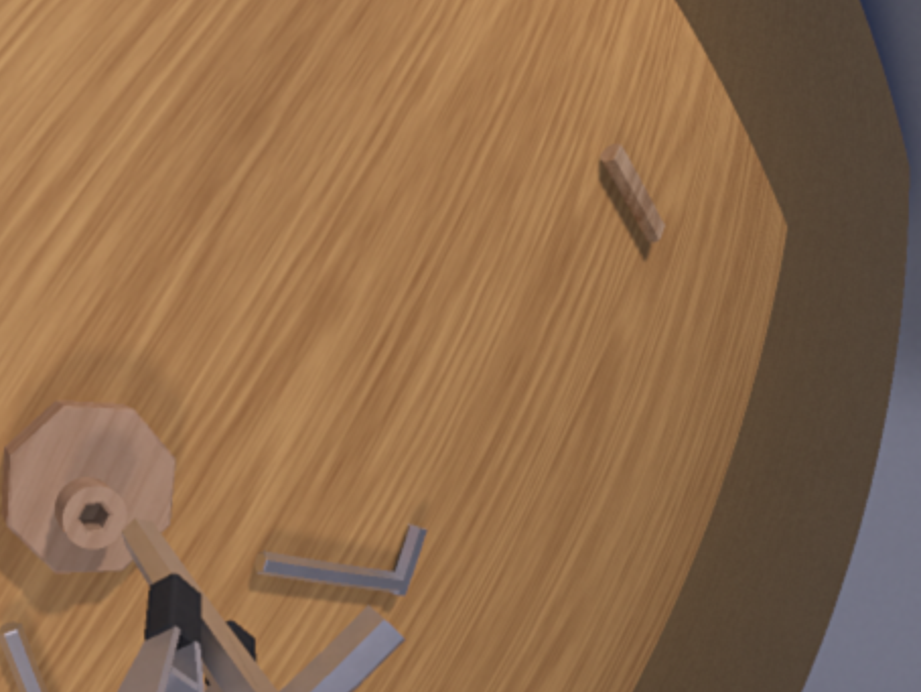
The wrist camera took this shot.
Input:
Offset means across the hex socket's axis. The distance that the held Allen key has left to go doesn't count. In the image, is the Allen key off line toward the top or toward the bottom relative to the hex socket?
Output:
Toward the top
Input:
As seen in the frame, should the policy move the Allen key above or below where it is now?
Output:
Below
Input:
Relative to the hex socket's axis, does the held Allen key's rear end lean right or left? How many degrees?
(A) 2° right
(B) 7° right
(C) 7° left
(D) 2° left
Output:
D
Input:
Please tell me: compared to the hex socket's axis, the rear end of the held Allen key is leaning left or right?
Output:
Left
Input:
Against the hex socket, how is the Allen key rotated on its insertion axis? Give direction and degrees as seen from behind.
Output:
Clockwise 18°
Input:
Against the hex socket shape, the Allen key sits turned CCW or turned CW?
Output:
CW
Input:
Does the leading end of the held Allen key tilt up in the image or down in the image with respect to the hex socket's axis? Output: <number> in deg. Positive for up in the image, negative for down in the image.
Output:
9
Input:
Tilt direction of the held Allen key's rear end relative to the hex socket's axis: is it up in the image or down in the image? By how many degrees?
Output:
Down, 9°
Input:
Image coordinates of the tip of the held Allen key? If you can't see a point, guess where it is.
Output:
[138, 532]
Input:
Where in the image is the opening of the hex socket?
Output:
[95, 517]
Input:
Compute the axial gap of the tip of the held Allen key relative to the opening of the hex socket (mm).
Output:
41.5 mm
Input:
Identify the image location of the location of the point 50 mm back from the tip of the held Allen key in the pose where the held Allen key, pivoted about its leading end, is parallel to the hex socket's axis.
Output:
[224, 609]
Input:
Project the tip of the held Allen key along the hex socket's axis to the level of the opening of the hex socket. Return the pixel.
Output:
[93, 491]
